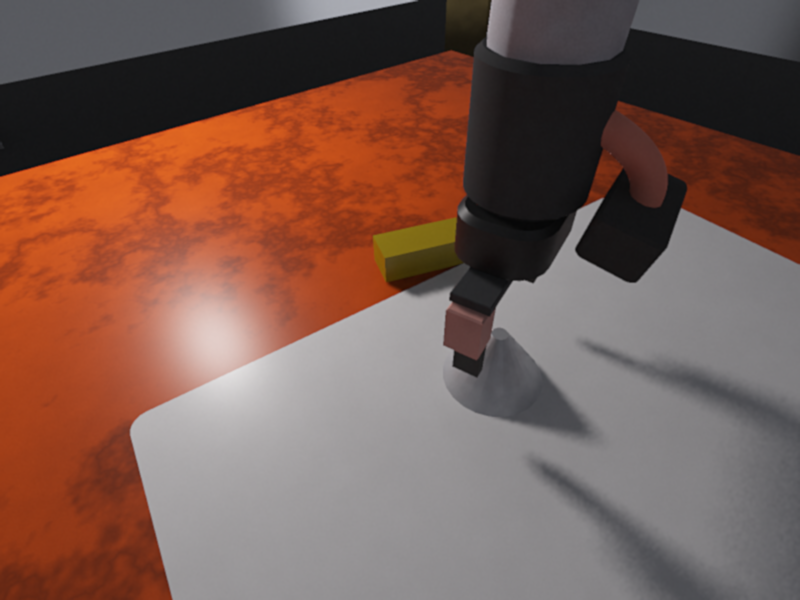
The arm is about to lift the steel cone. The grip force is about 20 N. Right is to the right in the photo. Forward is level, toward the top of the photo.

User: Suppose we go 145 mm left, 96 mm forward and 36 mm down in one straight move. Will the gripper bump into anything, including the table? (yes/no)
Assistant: yes
